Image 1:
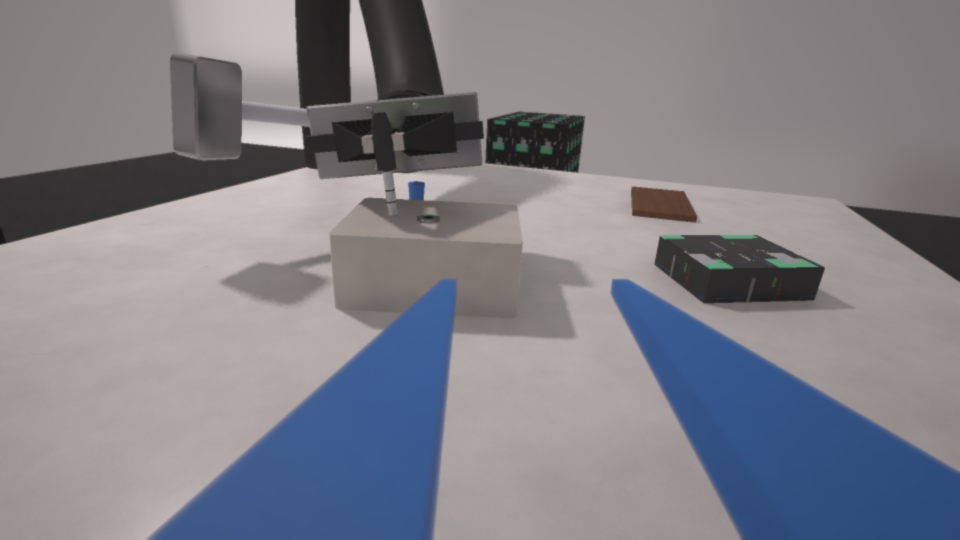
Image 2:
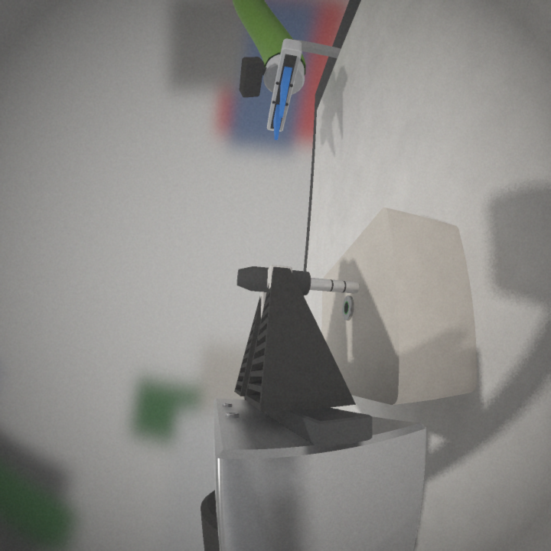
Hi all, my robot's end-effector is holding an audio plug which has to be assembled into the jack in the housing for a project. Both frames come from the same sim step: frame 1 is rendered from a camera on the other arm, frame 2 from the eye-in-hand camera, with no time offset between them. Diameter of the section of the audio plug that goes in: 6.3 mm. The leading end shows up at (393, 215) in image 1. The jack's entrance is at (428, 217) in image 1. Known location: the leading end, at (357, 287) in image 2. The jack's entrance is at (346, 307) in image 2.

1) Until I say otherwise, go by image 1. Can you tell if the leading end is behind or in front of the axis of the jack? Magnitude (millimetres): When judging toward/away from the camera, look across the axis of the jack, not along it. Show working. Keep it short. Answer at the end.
Image 1: leading end at (393, 215), jack at (428, 217)
Image 2: leading end at (357, 287), jack at (346, 307)
Let g be the gap along the axis, d the offset away from image 1's camera, and s the offset to the right in image 1
s ≈ -22.8 mm
In image 1 it looks 0.7 mm out along the axis: 0.96 g + 0.28 d + 0.01 s = 0.7
In image 2 it looks -11.3 mm across the axis (down is positive): 0.92 d + 0.39 s = -11.3
Solving: g = 1.7 mm, d = -2.6 mm
Final answer: In front, 2.6 mm
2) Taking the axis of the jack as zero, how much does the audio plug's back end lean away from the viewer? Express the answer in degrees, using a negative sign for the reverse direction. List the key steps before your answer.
If it were straight, the audio plug would be seen about 74° from end-on
It's seen about 78° from end-on
Its back end leans 78 - 74 = 4° away from the viewer, so its leading end points toward the viewer
Final answer: +4
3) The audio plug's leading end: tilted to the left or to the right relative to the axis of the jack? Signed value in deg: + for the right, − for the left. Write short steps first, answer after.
Leading end at (393, 215)
50 mm back along its center line: (382, 137)
If it were straight, that would be at (391, 137)
The difference has a component of 9.3 px to the left
At about 1.64 px/mm, that's 9.3 / 1.64 = 5.7 mm
Its back end leans asin(5.7 / 50) = 7° that way, so its leading end points to the right
Final answer: +7
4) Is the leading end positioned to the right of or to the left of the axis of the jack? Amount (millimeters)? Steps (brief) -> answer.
Leading end at (393, 215), jack at (428, 217)
Gap along the axis ≈ 1.8 mm
Pushed straight in, it lands at (393, 218)
Its miss has a component of 34.7 px to the left
Scale that way ≈ 1.52 px/mm
Offset = 34.7 / 1.52 = 22.8 mm
Final answer: Left, 22.8 mm
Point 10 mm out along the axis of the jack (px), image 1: (428, 202)
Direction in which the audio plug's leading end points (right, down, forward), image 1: [0.08, 0.94, 0.32]
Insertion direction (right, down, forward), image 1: [-0.04, 0.93, 0.38]
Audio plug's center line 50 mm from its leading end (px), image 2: (267, 280)
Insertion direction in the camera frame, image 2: [0.99, 0.10, 0.09]
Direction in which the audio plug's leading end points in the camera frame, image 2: [0.97, 0.09, 0.22]
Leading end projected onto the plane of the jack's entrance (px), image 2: (360, 288)
